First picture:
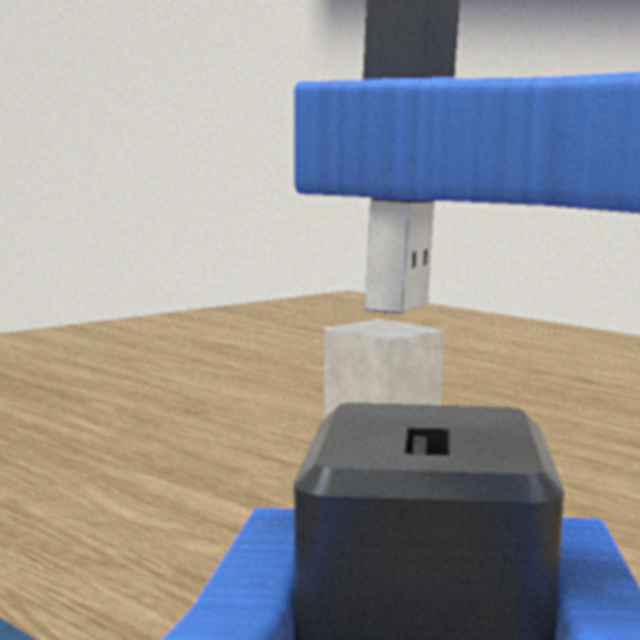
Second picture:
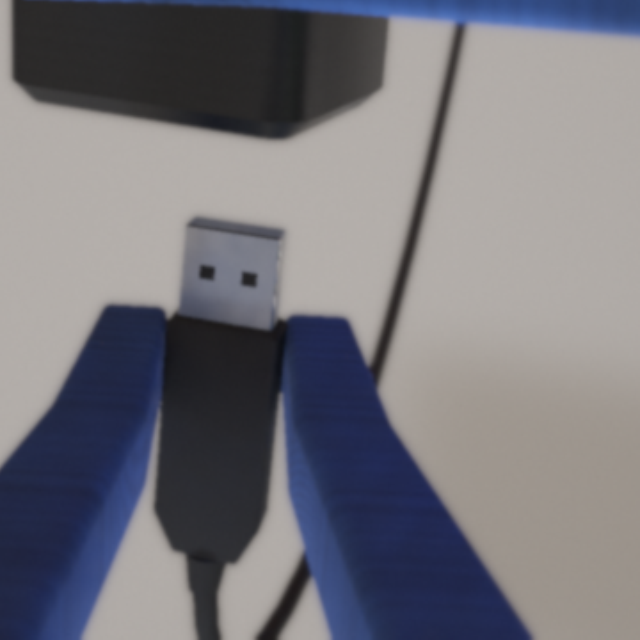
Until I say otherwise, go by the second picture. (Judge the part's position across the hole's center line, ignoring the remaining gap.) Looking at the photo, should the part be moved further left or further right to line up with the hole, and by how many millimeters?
Further left, 1.7 mm
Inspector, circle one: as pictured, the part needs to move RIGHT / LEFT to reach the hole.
Left
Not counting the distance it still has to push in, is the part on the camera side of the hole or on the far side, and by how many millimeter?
On the far side, 3.5 mm.
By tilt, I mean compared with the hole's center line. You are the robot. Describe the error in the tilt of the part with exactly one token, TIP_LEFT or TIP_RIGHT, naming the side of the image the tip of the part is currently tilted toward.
TIP_RIGHT
